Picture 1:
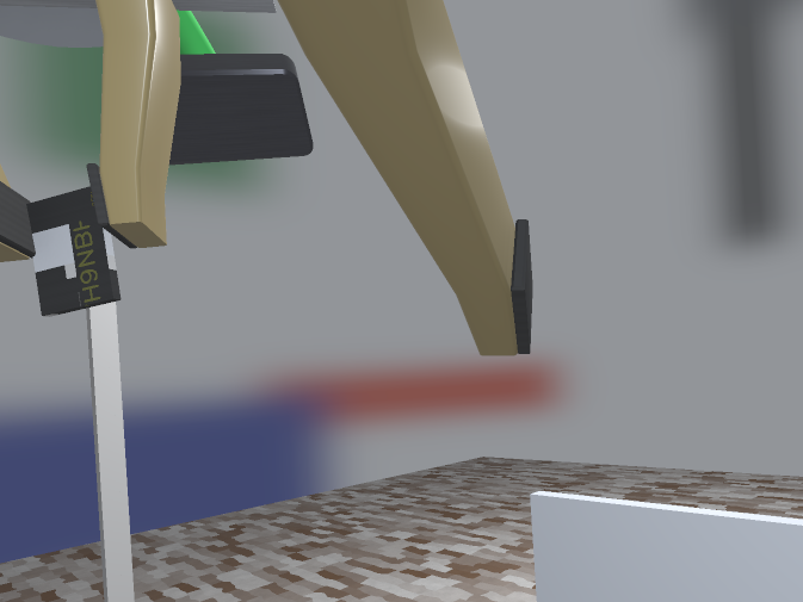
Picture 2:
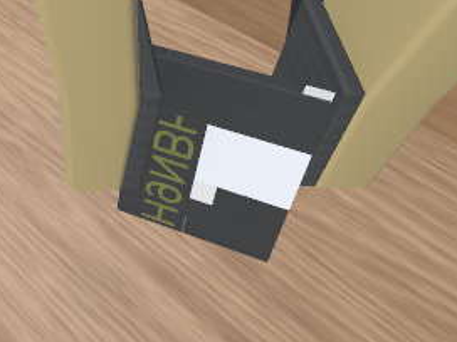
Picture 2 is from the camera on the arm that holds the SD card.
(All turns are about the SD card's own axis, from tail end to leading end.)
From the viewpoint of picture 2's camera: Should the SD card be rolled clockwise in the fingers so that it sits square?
No
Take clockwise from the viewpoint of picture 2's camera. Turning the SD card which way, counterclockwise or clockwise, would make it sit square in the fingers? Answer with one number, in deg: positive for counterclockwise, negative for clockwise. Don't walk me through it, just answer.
+29
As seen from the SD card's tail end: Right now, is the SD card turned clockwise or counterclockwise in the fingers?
Clockwise
